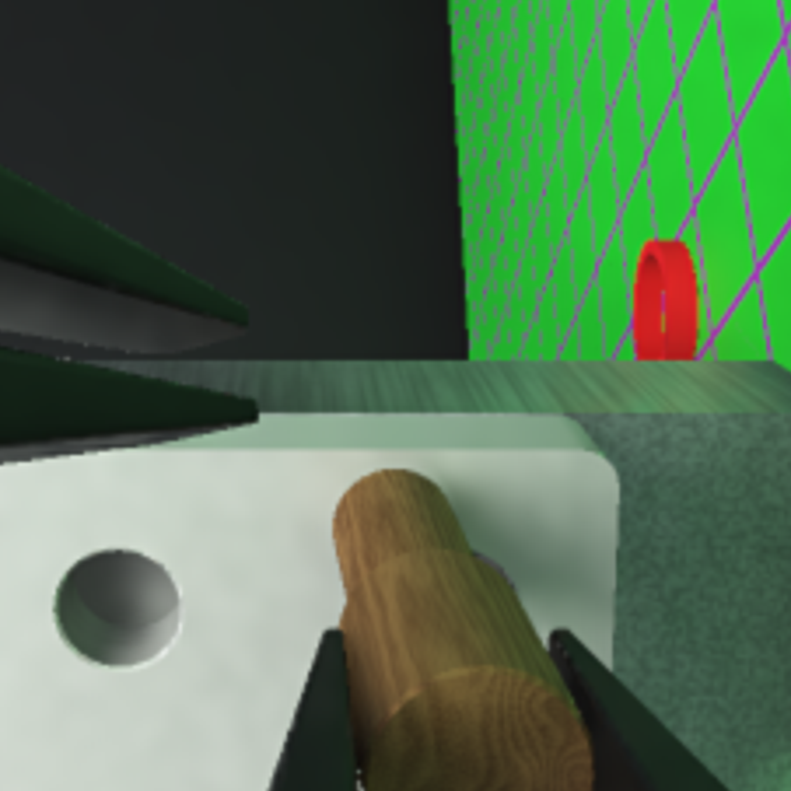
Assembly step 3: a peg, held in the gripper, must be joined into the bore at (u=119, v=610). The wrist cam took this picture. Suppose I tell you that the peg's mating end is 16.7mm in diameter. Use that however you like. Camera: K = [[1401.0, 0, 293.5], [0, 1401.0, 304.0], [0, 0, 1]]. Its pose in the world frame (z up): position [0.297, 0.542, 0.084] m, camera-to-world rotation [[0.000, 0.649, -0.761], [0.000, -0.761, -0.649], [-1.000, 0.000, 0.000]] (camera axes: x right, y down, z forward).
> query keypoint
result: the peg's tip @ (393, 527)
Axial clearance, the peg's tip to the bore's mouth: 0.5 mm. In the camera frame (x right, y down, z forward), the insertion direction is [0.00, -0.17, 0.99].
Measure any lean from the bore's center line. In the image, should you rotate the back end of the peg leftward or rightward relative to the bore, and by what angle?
Leftward, 3°
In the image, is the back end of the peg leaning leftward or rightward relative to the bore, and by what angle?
Rightward, 3°
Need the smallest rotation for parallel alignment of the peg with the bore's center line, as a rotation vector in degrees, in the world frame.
[1, -2, 0]
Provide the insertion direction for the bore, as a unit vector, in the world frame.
[-0.86, -0.51, 0.00]
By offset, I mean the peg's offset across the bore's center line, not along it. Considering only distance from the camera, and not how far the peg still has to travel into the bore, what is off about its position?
It is too close to the camera
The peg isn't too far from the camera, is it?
No, it isn't.
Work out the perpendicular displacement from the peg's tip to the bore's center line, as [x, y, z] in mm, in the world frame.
[6.2, -10.5, 37.8]
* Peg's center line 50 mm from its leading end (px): (449, 689)
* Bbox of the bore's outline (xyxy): [57, 552, 180, 667]
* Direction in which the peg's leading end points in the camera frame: [-0.04, -0.17, 0.98]
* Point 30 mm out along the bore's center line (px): (87, 709)
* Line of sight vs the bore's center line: 23°
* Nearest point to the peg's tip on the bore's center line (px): (118, 611)
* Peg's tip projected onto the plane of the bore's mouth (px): (392, 526)
